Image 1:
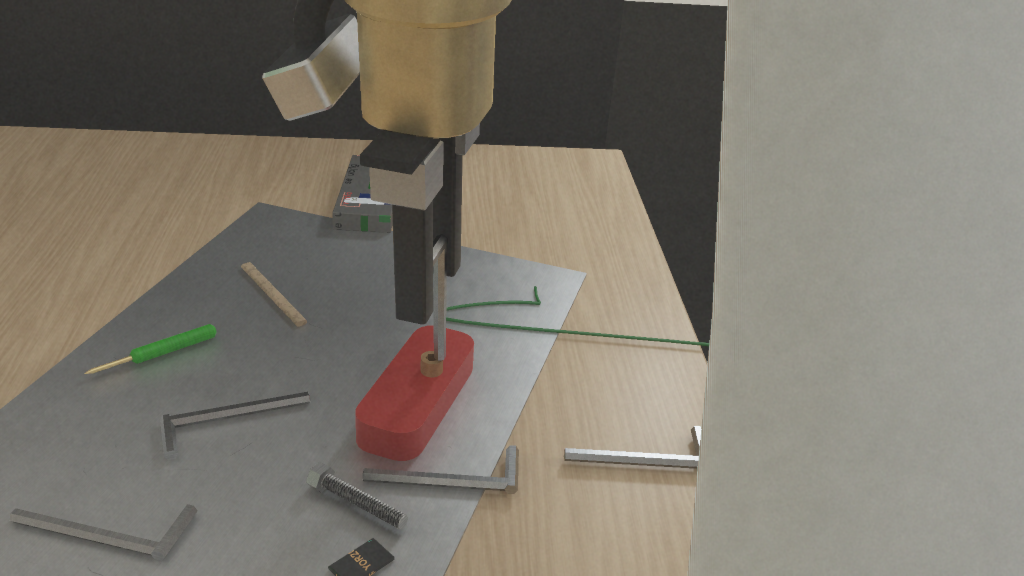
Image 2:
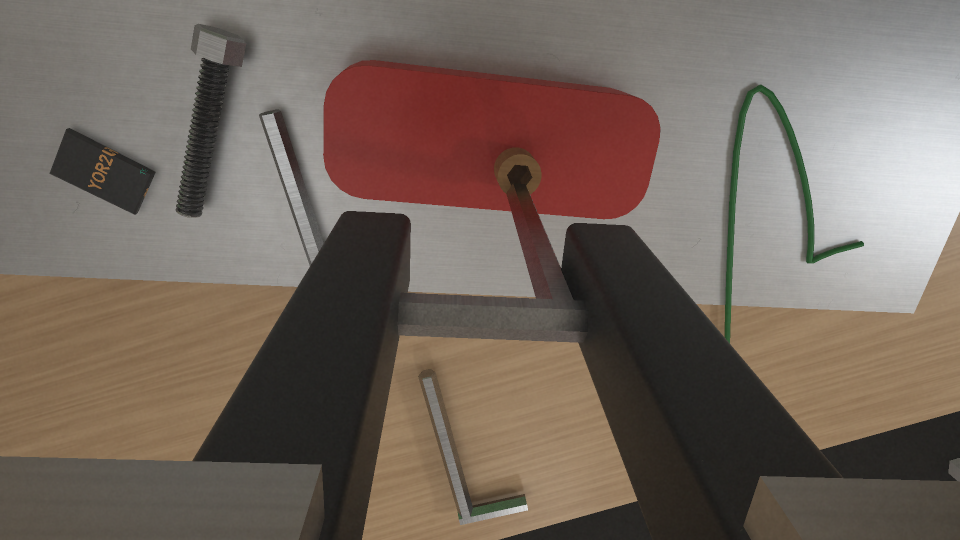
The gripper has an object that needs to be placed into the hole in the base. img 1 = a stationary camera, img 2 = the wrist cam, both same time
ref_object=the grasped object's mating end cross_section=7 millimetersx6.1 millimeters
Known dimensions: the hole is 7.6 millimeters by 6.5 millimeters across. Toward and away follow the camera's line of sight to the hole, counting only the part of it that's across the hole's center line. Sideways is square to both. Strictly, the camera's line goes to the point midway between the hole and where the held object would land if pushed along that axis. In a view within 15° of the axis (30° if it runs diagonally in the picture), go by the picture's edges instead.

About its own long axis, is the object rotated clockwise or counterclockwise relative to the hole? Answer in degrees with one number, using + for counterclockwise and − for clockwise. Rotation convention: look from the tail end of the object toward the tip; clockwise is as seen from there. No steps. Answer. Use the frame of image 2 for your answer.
3
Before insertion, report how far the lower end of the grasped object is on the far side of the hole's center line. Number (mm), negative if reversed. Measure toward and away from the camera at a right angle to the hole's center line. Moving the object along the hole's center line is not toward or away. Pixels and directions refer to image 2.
3.8
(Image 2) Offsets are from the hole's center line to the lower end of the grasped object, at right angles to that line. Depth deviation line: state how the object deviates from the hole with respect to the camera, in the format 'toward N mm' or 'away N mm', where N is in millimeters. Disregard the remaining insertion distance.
away 3.8 mm
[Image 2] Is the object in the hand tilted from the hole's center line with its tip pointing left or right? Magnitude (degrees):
3° right
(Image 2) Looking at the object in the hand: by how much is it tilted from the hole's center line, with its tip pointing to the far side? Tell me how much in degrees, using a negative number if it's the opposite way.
2
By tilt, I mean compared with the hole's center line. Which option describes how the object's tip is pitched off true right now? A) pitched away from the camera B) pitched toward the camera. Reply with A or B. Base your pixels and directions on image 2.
A
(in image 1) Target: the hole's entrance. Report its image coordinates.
(432, 357)
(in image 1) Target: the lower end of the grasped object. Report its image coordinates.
(439, 357)
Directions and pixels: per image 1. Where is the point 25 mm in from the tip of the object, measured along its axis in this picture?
(439, 322)
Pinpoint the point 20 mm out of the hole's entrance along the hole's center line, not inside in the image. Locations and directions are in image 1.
(432, 328)
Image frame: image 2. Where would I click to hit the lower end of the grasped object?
(518, 193)
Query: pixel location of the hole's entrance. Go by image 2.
(519, 176)
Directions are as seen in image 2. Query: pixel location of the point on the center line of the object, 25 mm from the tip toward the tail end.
(527, 220)
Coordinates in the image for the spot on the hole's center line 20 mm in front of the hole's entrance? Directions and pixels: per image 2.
(531, 196)
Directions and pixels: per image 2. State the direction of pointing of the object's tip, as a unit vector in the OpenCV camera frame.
[-0.04, -0.40, 0.92]
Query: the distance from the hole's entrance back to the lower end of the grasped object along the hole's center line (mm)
1.3
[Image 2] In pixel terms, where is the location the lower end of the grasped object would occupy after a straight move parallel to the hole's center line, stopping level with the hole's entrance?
(517, 192)
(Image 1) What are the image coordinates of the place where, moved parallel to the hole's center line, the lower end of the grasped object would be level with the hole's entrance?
(439, 359)
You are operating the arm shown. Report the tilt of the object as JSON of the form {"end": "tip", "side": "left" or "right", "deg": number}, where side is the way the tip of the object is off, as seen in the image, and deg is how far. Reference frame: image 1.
{"end": "tip", "side": "right", "deg": 2}
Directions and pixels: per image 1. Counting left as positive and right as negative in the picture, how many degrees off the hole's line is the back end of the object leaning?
2°
